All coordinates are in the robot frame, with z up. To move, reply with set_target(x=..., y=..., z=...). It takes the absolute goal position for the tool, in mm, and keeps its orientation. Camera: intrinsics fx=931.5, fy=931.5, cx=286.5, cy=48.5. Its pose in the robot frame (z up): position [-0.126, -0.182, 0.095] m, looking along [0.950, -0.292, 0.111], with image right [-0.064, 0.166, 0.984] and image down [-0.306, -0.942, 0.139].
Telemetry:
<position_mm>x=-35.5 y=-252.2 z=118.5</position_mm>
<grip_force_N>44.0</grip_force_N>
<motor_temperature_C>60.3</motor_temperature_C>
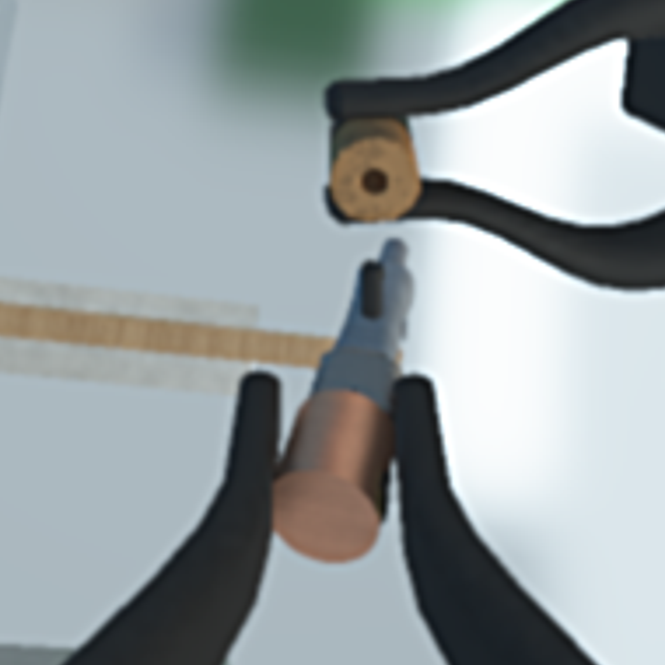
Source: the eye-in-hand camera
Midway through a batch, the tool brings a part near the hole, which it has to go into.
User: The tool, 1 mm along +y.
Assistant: set_target(x=-35.5, y=-251.2, z=118.5)
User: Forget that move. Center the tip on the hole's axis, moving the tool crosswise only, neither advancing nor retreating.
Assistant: set_target(x=-35.1, y=-247.7, z=114.8)
